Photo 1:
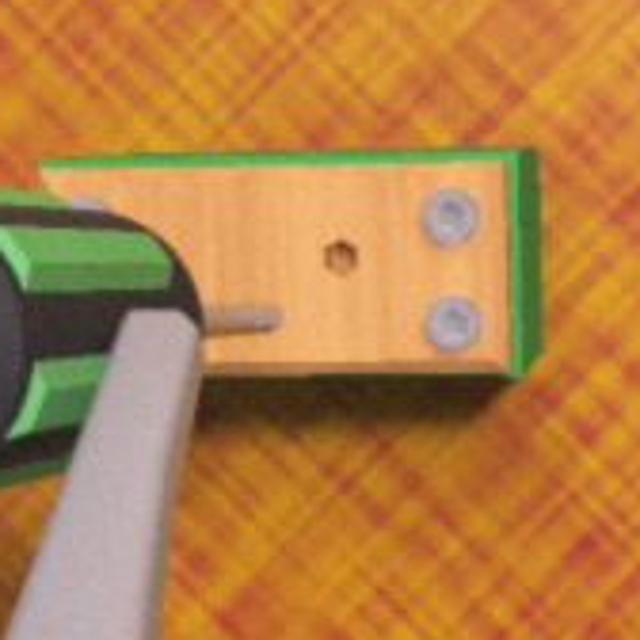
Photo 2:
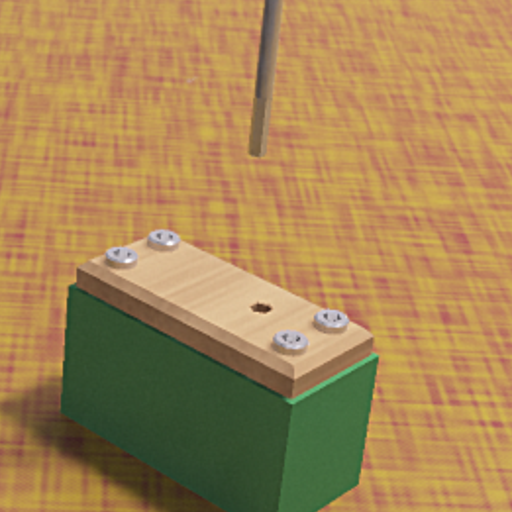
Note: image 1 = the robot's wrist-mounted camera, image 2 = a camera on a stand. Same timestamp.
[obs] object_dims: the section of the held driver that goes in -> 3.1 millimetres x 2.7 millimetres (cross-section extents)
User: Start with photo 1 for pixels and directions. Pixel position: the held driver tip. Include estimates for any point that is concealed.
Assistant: (269, 316)
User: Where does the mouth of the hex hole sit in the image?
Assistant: (340, 258)
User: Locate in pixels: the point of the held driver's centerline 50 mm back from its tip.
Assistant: (101, 329)
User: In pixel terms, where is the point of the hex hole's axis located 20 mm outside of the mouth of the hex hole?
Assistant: (306, 272)
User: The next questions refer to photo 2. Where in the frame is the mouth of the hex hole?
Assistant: (260, 307)
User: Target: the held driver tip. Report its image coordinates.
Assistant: (256, 155)
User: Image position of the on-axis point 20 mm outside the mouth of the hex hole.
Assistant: (273, 202)
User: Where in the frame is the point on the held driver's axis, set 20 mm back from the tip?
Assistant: (269, 36)
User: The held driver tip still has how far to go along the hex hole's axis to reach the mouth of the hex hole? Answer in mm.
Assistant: 28.8 mm
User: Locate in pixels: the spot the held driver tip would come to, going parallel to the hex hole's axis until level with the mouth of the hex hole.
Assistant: (239, 309)
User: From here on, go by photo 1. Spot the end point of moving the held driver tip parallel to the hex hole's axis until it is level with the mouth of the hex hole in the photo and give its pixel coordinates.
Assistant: (322, 292)
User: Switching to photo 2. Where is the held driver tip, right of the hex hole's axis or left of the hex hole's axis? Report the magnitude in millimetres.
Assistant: Left, 3.7 mm
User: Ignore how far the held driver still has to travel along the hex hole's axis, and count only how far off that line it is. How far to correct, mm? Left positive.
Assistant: -3.7 mm
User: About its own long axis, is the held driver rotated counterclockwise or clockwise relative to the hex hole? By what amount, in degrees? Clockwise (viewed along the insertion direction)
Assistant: Unclear from this view: somewhere between 15 degrees clockwise and 16 degrees counterclockwise. I'd look again from closer, or from another side.
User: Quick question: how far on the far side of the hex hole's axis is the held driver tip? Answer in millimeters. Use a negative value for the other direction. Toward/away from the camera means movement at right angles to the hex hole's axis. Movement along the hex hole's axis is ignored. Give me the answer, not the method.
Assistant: -1.6
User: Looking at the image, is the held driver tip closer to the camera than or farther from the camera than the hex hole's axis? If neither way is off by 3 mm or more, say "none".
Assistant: none
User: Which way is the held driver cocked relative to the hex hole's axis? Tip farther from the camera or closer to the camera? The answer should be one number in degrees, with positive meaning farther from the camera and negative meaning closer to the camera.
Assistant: -5
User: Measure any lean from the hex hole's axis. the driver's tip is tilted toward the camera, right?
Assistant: yes
